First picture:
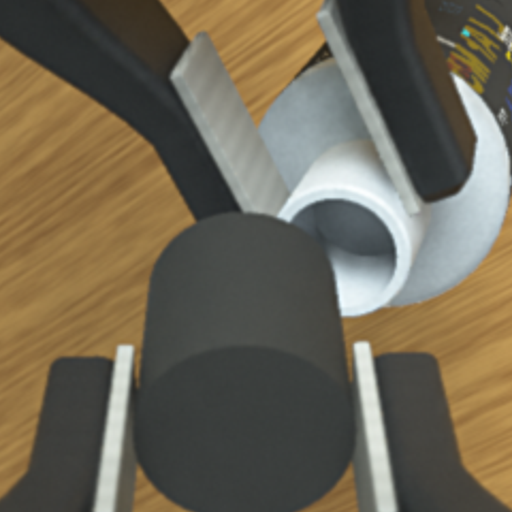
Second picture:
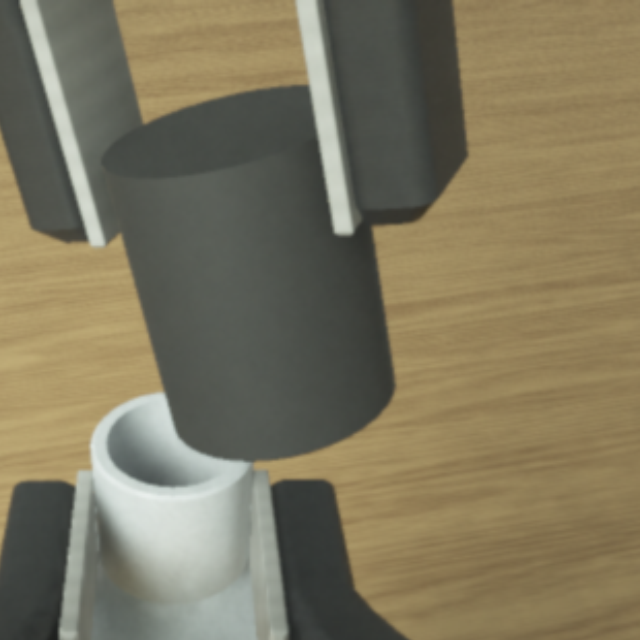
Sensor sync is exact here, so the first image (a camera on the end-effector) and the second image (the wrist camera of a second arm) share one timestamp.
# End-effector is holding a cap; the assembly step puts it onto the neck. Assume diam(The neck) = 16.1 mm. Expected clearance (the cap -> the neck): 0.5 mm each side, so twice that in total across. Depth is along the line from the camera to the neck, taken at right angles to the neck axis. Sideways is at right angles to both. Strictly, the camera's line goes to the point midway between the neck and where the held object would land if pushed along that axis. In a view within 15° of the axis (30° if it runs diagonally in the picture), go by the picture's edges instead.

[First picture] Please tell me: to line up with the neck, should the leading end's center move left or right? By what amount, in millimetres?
Right, 6.8 mm
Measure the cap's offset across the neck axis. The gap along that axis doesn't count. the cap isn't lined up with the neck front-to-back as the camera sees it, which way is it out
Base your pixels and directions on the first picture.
back, away from the camera
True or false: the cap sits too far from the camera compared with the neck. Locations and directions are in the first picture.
True
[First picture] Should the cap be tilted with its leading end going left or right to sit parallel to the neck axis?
Right
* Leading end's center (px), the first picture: (242, 295)
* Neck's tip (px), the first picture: (338, 253)
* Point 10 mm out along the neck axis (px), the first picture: (317, 292)
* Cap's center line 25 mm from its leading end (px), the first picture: (244, 432)
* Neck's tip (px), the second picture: (172, 441)
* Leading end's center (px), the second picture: (283, 402)
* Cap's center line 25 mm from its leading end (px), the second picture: (227, 142)
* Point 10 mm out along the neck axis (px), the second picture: (172, 359)
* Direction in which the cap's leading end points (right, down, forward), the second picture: [0.24, 0.81, 0.54]
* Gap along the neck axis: 5.2 mm
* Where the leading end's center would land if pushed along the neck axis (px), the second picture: (279, 443)
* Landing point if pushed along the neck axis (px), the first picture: (255, 276)
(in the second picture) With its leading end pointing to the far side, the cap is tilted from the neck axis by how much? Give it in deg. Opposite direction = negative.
-10.4
